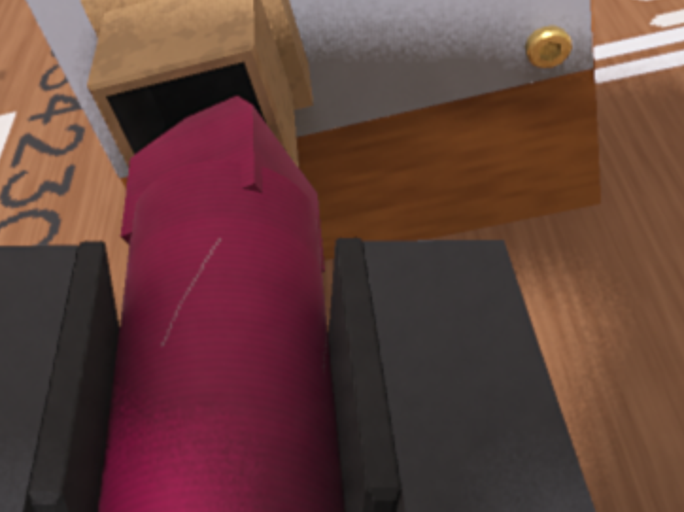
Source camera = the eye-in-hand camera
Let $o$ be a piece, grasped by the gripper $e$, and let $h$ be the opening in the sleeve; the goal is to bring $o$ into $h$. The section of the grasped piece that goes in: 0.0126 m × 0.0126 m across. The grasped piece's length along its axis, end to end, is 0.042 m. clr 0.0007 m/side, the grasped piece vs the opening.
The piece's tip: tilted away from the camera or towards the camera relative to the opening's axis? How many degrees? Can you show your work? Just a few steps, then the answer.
Tip at [226, 126]
30 mm back along its center line: [223, 403]
If it were straight, that would be at [220, 387]
The difference has a component of 16.7 px away from the camera
At about 8.25 px/mm, that's 16.7 / 8.25 = 2.0 mm
Its back end leans asin(2.0 / 30) = 4° that way, so its tip points towards the camera
Final answer: Towards, 4 degrees
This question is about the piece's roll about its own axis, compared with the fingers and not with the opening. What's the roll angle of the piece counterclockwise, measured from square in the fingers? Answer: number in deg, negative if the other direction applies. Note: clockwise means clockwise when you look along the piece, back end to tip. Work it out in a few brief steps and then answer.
Across its tip, its midline runs from [201, 137] to [251, 115]
Square in the fingers, that would run from [197, 127] to [255, 126]
So it's rolled about 29° counterclockwise
Final answer: 29
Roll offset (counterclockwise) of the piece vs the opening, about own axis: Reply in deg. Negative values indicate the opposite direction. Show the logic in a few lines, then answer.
Across its tip, its midline runs from [201, 137] to [251, 115]
Matched to the opening, that would run from [198, 132] to [254, 120]
So it's rolled about 13° counterclockwise
Final answer: 13
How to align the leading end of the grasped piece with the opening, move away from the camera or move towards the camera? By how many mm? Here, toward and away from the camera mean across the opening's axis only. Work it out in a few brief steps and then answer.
Tip at [226, 126], opening at [197, 134]
Gap along the axis ≈ 0.4 mm
Pushed straight in, it lands at [226, 124]
Its miss has a component of 11.4 px towards the camera
Scale that way ≈ 7.92 px/mm
Offset = 11.4 / 7.92 = 1.4 mm
Final answer: Away, 1.4 mm
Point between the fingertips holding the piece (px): [224, 331]
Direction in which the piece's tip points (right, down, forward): [-0.01, -0.68, 0.73]
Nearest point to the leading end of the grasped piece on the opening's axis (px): [197, 136]
